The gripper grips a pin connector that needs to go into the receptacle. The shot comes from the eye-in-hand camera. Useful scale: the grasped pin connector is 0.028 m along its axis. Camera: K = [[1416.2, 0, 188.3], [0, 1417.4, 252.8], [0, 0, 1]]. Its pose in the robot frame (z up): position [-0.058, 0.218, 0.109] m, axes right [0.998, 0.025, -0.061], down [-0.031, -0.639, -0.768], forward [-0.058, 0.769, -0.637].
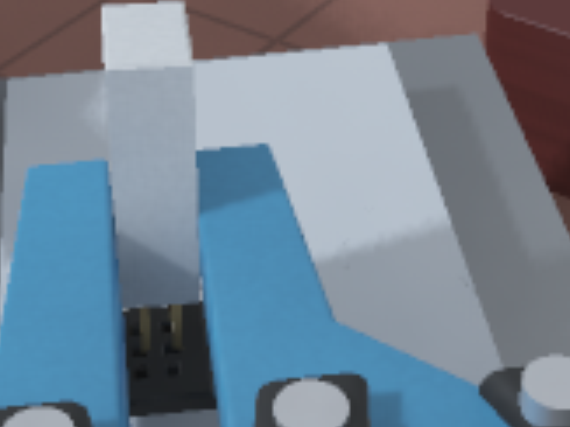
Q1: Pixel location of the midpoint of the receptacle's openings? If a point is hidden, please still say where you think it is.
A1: (155, 349)
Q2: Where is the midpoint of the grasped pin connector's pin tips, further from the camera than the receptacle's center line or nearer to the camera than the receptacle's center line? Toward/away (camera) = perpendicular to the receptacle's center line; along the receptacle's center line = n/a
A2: Further
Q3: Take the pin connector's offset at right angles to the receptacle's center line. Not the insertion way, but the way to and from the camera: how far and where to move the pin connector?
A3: 1.7 mm closer to the camera
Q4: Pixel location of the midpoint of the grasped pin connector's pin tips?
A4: (160, 325)
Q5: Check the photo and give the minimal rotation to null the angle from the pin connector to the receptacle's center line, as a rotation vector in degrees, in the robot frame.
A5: [0, -2, 0]
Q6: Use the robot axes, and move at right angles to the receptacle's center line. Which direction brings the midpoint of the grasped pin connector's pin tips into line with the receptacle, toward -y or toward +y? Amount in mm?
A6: -y, 1.7 mm
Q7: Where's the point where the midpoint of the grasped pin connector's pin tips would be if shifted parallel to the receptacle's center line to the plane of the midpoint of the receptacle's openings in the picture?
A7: (161, 335)
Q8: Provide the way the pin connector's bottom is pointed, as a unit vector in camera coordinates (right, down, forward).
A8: [0.02, 0.77, 0.63]
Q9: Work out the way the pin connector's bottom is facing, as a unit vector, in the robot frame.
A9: [-0.04, -0.01, -1.00]
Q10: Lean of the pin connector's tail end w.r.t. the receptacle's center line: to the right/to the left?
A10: Right
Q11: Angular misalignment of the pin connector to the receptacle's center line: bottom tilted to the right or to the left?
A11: Left
